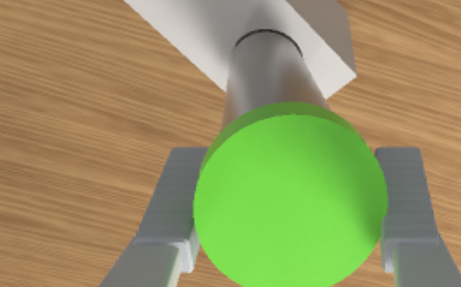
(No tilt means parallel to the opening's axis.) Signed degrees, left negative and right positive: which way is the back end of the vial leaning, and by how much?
+3.2°
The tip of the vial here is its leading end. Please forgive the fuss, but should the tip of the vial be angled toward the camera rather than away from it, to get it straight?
Yes
